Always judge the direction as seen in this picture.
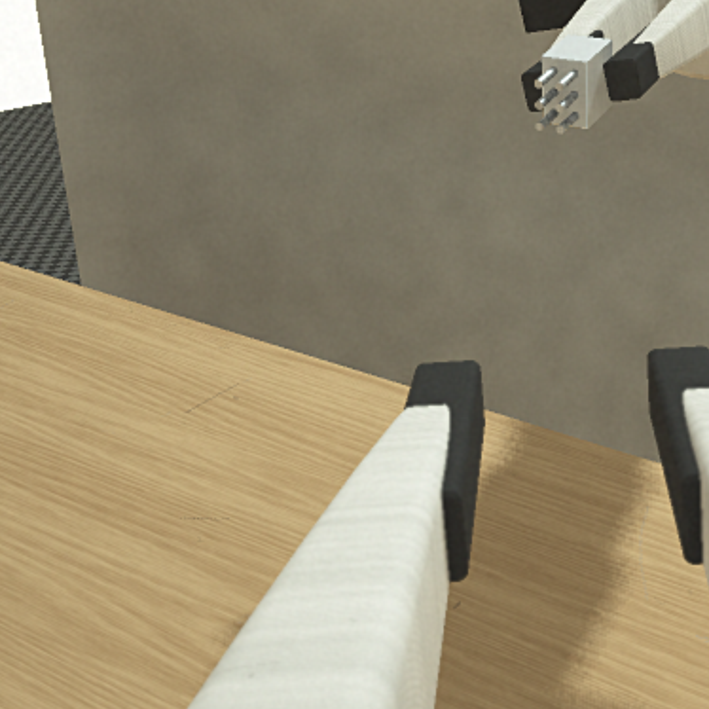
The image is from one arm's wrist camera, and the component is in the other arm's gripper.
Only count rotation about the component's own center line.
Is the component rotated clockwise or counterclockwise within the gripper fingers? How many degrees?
13° clockwise
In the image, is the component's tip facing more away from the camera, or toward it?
toward
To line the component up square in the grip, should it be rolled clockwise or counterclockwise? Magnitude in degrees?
13° counterclockwise
